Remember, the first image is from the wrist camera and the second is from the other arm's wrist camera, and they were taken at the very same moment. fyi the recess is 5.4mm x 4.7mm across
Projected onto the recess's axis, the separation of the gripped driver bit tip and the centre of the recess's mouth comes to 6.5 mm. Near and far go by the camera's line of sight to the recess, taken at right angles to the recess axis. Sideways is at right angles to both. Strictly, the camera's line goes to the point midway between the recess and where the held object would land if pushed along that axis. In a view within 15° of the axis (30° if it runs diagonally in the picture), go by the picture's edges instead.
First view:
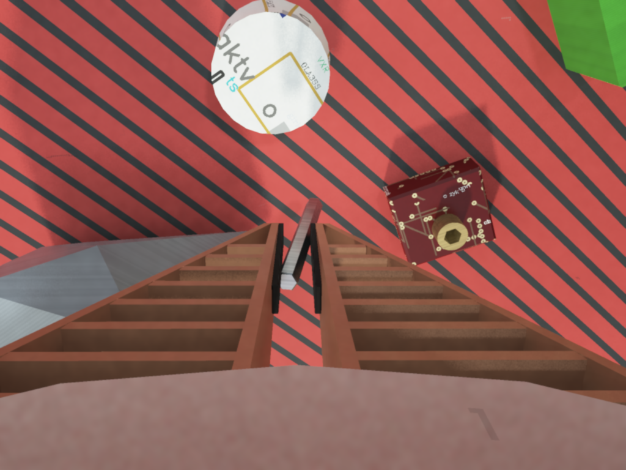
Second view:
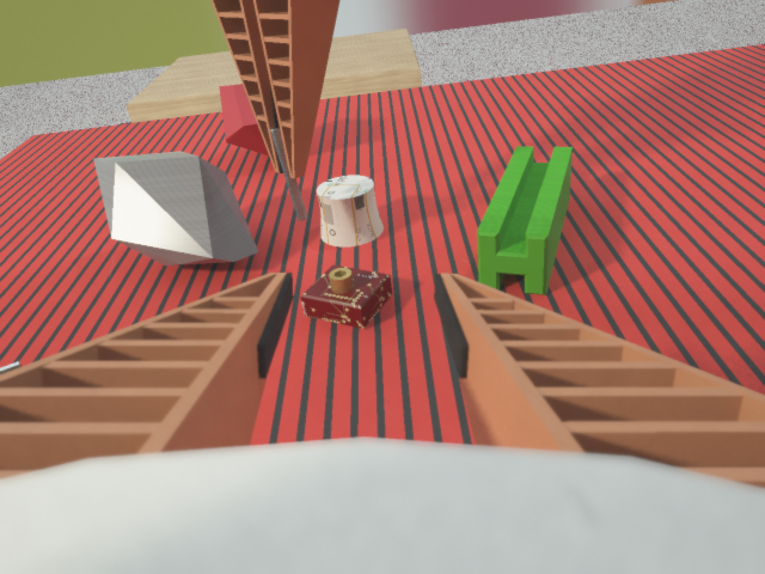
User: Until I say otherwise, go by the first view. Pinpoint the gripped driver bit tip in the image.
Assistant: [314, 204]
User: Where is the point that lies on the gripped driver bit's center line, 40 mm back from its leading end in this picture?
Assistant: [288, 278]
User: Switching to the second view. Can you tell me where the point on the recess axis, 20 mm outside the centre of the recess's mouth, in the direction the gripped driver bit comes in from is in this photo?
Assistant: [332, 229]
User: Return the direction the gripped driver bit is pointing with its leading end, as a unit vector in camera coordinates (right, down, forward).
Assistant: [0.23, 0.89, 0.40]
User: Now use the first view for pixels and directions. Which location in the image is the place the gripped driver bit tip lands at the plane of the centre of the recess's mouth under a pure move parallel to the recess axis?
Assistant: [313, 195]
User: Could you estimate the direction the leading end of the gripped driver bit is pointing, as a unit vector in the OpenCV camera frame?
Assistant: [0.14, -0.43, 0.89]
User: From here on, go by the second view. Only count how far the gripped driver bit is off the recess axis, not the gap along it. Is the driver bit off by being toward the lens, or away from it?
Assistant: Away from the lens, 42.5 mm.
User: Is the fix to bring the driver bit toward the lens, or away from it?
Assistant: Toward the lens, 42.5 mm.
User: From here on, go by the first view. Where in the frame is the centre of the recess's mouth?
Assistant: [452, 236]
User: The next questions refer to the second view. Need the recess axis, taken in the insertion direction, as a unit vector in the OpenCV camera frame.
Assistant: [0.11, 0.84, 0.54]
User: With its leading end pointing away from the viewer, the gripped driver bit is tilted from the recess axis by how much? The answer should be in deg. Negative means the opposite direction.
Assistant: -9.2
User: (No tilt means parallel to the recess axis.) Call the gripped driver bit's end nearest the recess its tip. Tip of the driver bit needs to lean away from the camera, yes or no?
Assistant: Yes
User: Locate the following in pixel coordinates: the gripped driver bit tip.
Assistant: [303, 219]
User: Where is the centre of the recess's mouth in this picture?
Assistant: [340, 273]
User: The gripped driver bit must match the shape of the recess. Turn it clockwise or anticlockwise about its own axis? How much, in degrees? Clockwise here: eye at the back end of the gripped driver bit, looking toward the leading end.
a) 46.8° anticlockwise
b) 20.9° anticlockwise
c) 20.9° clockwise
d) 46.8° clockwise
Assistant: b
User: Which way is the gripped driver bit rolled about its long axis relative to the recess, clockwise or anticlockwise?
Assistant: Clockwise
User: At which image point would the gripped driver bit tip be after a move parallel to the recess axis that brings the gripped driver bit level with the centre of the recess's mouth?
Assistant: [305, 232]
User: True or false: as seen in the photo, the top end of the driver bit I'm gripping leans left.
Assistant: True
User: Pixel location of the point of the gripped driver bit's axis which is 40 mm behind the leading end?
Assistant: [276, 132]
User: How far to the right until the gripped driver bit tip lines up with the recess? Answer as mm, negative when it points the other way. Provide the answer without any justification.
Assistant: 11.0
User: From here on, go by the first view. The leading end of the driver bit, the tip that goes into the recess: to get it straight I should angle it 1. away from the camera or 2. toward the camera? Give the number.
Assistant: 2
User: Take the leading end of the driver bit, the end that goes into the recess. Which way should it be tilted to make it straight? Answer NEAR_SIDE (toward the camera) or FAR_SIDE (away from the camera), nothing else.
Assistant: NEAR_SIDE
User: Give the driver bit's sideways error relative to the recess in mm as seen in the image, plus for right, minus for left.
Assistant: -32.4 mm
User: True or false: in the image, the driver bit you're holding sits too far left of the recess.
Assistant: True
